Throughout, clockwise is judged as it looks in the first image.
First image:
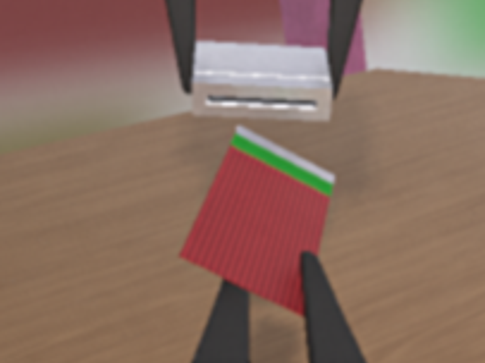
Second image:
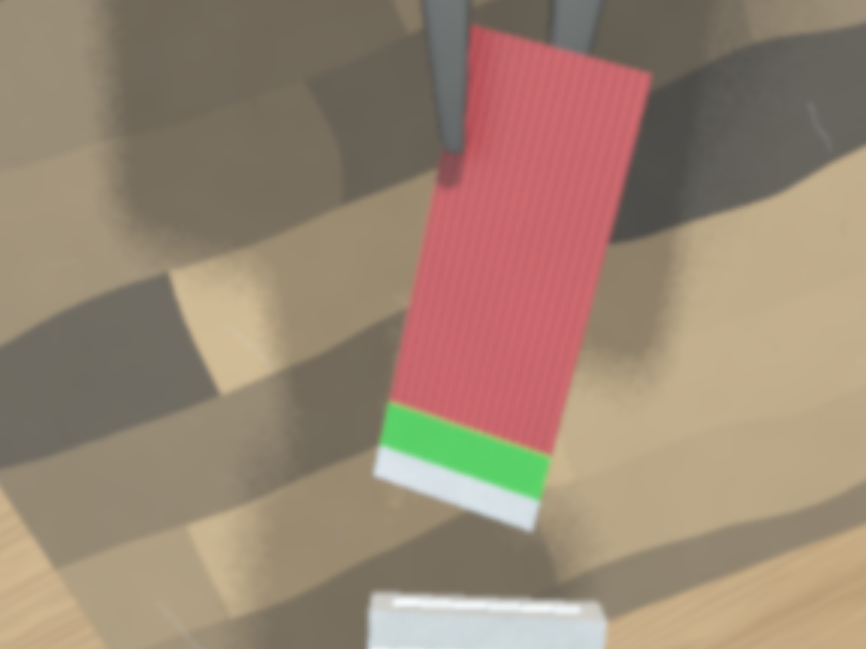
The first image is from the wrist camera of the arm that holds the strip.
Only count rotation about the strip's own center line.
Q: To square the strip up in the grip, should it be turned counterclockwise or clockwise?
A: Counterclockwise

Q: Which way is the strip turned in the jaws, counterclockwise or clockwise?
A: Clockwise
